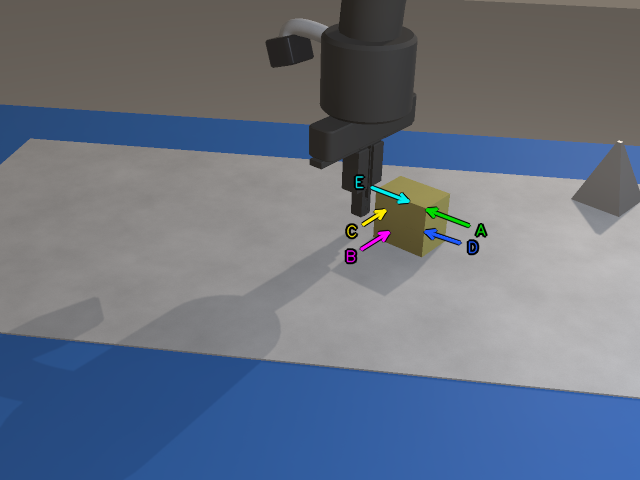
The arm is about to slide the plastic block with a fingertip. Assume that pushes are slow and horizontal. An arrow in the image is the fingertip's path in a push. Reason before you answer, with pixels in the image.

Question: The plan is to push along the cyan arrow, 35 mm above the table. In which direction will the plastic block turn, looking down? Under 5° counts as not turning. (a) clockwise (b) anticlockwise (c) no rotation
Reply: Center of mass: (410, 215)
Path: (372, 187) to (407, 201)
The line of the push goes through the center of mass.
That leaves almost no lever to turn it.
Answer: c
